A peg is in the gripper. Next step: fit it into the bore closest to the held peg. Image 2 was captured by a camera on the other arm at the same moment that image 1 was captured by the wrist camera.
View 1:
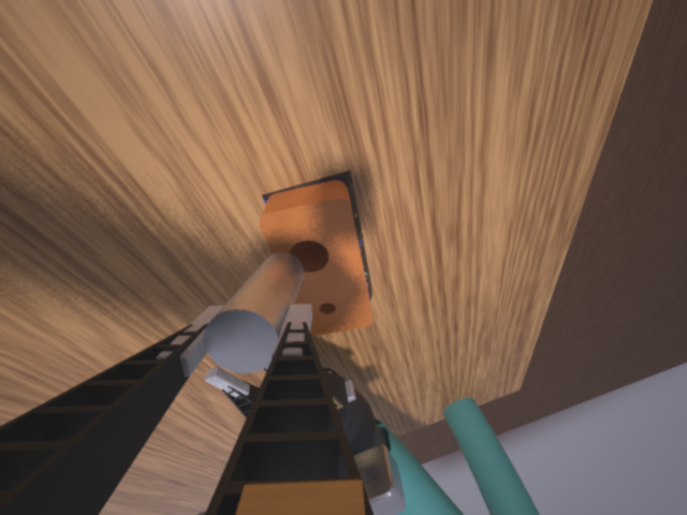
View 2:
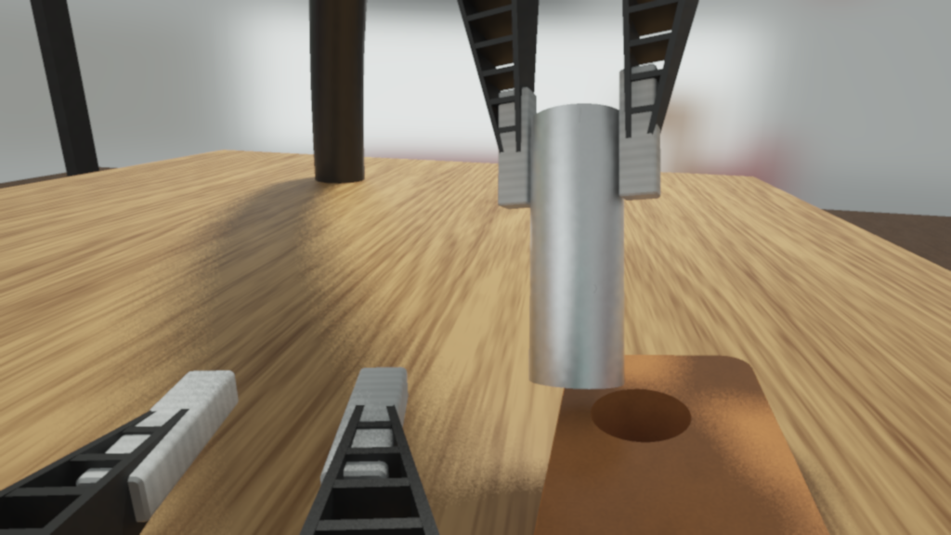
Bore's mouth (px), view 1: (309, 257)
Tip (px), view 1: (283, 272)
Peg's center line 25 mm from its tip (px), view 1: (273, 288)
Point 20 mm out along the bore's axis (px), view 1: (307, 277)
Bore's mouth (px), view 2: (639, 413)
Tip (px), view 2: (575, 381)
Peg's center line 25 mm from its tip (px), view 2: (576, 289)
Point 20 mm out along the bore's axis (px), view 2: (637, 345)
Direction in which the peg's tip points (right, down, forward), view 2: [-0.02, 1.00, -0.06]
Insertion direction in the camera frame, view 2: [0.12, 0.95, 0.28]
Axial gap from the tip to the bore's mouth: 9.6 mm
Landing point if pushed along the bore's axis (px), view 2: (578, 412)
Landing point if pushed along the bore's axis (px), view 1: (284, 262)
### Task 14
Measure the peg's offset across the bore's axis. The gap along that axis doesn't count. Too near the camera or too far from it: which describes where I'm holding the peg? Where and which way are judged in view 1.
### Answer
Too far from it.
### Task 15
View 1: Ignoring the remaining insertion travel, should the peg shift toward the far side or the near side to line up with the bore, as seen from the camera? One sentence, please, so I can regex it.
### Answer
It should shift toward the near side.
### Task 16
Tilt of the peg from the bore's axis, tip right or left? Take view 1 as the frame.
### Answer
Right
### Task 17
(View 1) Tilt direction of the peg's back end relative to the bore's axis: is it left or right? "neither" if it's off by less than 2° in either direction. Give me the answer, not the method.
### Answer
Left
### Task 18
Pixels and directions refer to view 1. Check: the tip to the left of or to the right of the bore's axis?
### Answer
Left
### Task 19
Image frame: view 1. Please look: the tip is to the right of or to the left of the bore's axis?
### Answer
Left
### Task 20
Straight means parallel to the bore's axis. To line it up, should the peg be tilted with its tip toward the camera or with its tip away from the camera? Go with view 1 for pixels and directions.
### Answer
Tilt it 20° with its tip toward the camera.
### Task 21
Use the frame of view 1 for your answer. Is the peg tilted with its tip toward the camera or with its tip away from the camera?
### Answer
It's tilted 20° with its tip away from the camera.
